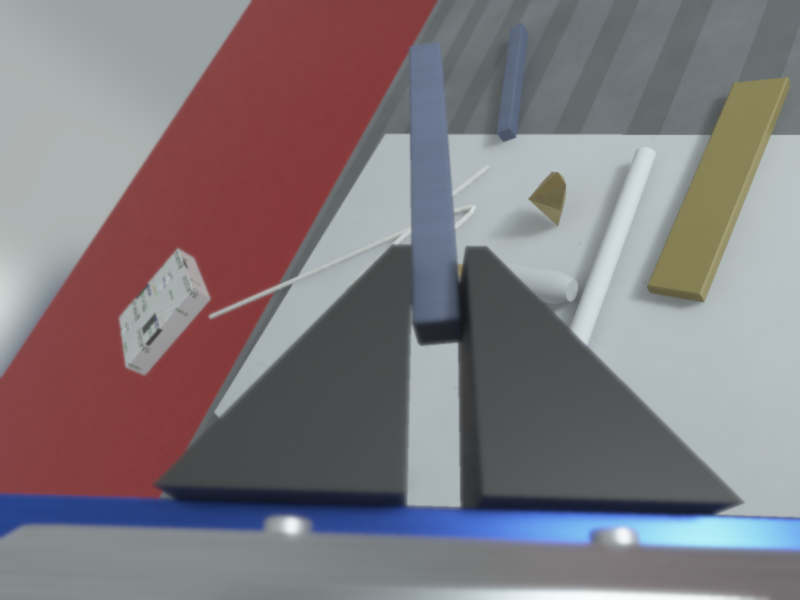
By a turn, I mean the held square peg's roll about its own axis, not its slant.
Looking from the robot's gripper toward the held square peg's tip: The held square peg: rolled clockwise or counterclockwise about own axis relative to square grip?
Counterclockwise
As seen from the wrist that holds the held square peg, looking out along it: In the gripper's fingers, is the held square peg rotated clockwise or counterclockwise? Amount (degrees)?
10.0° counterclockwise
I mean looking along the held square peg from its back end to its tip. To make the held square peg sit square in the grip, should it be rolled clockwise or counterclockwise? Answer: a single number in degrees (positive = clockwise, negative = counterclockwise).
+10.0
